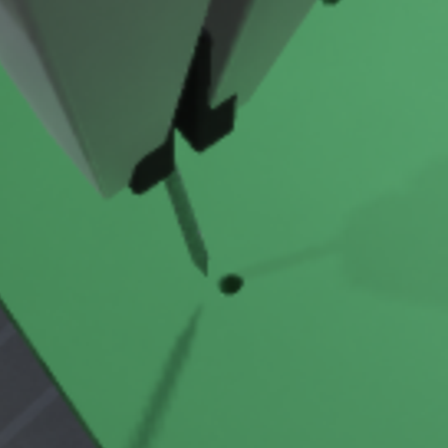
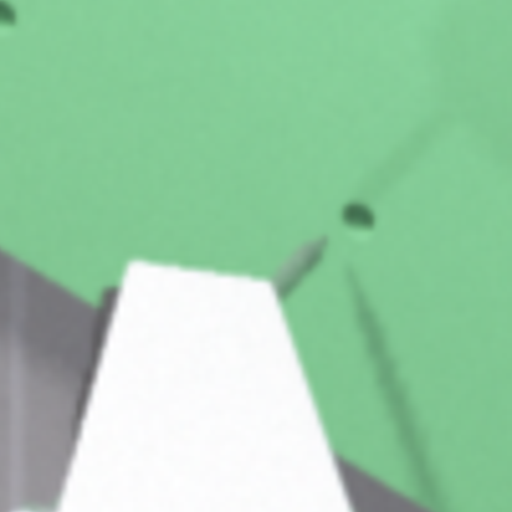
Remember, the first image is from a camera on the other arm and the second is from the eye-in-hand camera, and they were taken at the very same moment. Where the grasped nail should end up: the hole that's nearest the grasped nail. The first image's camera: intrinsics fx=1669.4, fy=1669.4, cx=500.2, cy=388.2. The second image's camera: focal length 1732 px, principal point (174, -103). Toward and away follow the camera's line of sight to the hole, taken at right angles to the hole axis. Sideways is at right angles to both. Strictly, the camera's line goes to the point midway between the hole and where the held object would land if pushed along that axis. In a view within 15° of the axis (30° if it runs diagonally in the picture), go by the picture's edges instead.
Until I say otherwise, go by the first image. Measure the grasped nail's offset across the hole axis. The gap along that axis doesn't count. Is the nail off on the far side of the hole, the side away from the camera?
Yes
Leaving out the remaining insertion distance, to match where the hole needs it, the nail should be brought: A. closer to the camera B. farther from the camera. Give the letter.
A
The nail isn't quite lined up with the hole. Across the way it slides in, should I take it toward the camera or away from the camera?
toward
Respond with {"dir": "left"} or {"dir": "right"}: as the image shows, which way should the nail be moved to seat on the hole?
{"dir": "right"}
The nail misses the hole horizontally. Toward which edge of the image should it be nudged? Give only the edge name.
right
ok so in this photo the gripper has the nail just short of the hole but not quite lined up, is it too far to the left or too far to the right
too far to the left
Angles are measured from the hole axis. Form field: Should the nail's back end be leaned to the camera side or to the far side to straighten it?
The back end should be leaned 4.8° to the camera side.
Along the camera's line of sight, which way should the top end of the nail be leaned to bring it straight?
Toward the camera
